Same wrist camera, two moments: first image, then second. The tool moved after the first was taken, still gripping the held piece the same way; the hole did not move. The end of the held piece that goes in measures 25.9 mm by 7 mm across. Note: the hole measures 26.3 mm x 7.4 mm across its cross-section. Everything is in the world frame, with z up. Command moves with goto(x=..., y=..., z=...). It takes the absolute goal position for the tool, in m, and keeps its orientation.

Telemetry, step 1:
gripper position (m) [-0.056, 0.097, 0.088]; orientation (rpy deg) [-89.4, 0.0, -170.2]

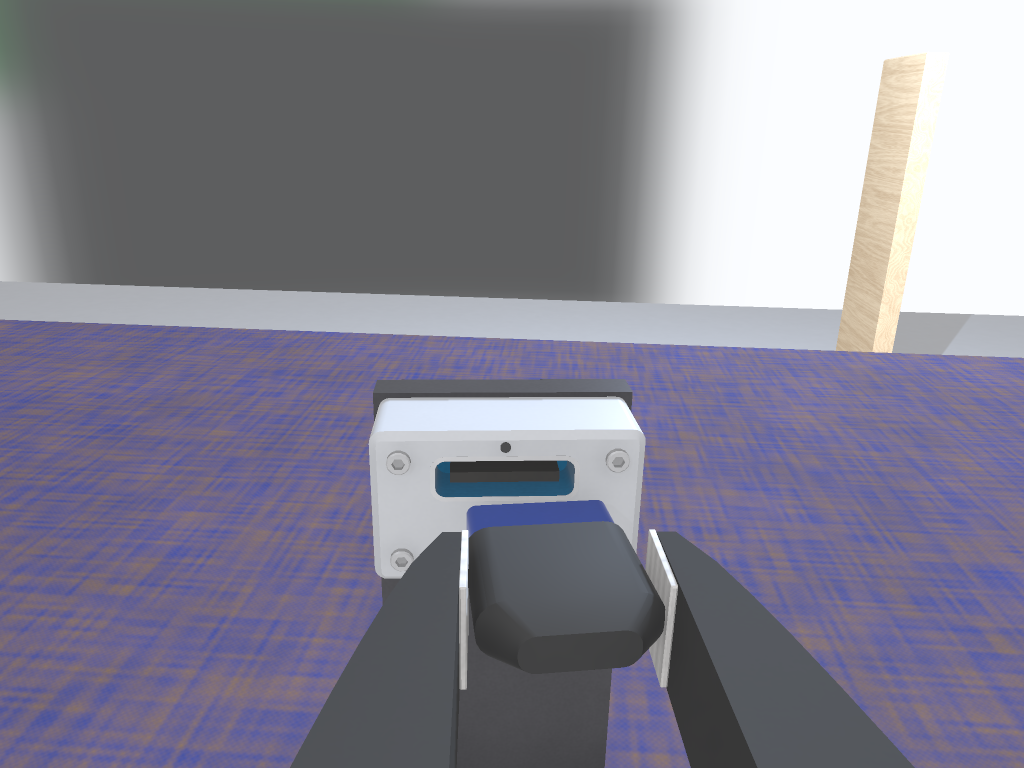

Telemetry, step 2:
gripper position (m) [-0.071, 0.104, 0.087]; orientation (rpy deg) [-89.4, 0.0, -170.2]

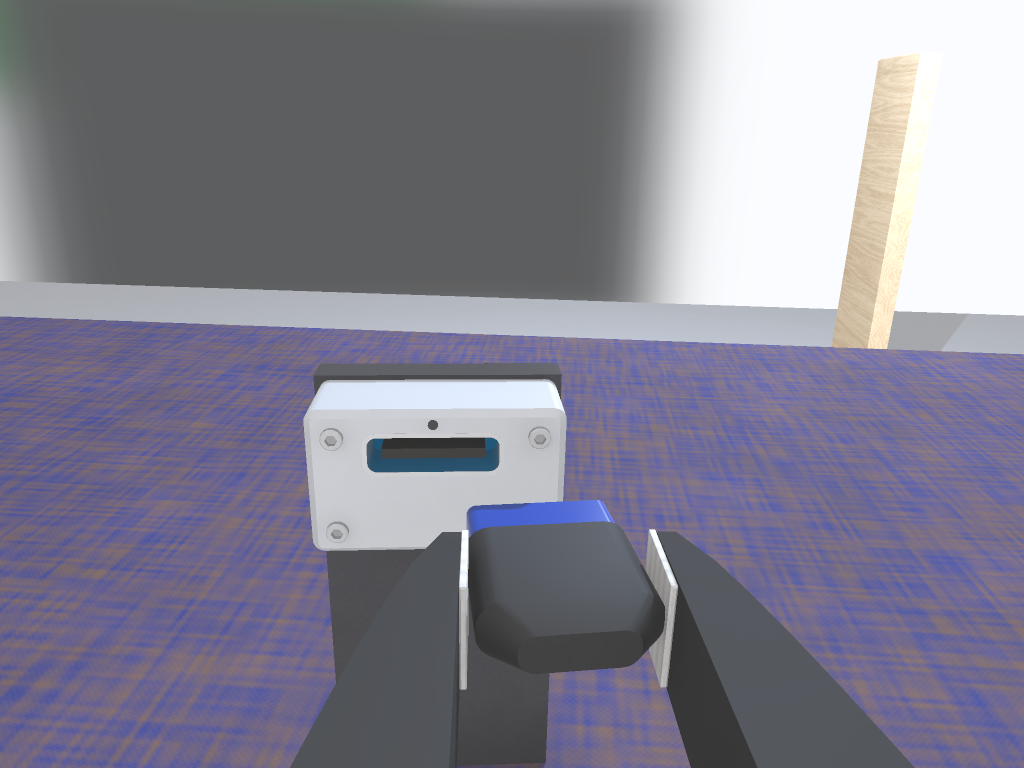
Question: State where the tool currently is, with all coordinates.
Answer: [-0.071, 0.104, 0.087]
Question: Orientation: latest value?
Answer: [-89.4, 0.0, -170.2]
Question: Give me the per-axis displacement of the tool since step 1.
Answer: [-0.015, 0.007, -0.001]
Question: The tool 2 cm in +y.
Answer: goto(x=-0.071, y=0.124, z=0.087)
